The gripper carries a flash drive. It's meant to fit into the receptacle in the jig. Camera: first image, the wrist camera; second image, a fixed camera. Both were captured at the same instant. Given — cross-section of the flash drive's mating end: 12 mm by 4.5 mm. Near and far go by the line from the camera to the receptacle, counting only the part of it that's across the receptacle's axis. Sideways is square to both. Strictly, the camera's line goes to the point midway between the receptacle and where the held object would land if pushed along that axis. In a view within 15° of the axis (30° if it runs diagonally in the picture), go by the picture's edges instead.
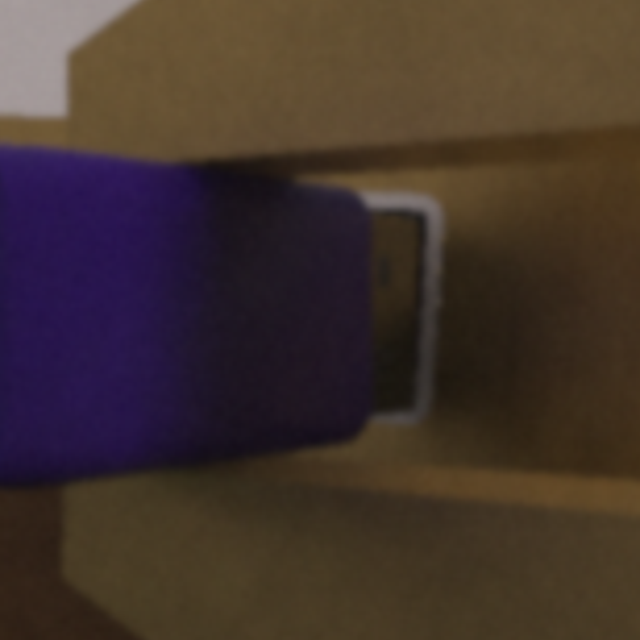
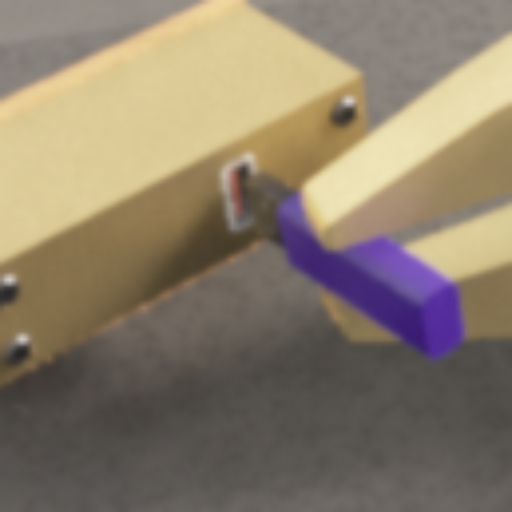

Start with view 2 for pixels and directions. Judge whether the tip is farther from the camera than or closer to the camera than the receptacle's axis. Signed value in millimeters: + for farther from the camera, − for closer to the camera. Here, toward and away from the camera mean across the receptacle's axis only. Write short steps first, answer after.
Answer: View 2: tip at (258, 199), receptacle at (242, 193)
View 1: tip at (383, 315), receptacle at (383, 307)
Let g be the gap along the axis, d the offset away from view 2's camera, and s the offset downward in view 2
s ≈ -0.8 mm
In view 2 it looks 3.1 mm out along the axis: 0.72 g + 0.69 d = 3.1
In view 1 it looks 0.0 mm out along the axis: 0.37 g - 0.52 d + 0.77 s = 0.0
Solving: g = 3.2 mm, d = 1.1 mm
So: 1.1

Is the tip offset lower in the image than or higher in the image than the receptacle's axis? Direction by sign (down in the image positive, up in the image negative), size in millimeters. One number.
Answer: -0.8
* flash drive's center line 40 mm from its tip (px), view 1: (61, 316)
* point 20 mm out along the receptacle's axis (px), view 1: (248, 306)
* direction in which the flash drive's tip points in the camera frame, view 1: [0.52, 0.01, 0.85]
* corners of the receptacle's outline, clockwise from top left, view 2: (226, 170), (249, 158), (257, 215), (234, 227)
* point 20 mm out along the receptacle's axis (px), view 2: (309, 239)
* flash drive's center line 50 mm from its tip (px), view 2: (437, 317)
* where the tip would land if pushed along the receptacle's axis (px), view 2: (247, 192)
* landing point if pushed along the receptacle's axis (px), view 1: (402, 315)
